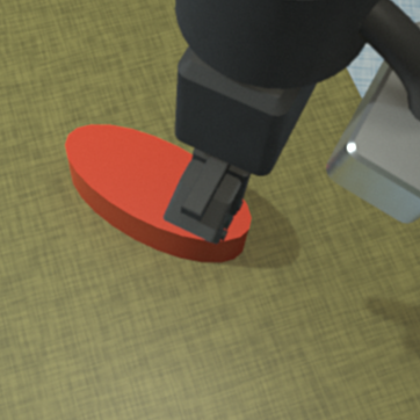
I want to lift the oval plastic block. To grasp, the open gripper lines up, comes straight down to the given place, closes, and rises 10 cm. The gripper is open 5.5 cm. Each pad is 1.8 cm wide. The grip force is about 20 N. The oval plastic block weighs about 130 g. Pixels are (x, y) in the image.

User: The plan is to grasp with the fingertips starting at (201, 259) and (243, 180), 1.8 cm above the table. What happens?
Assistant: It's held firmly, and lifts cleanly.
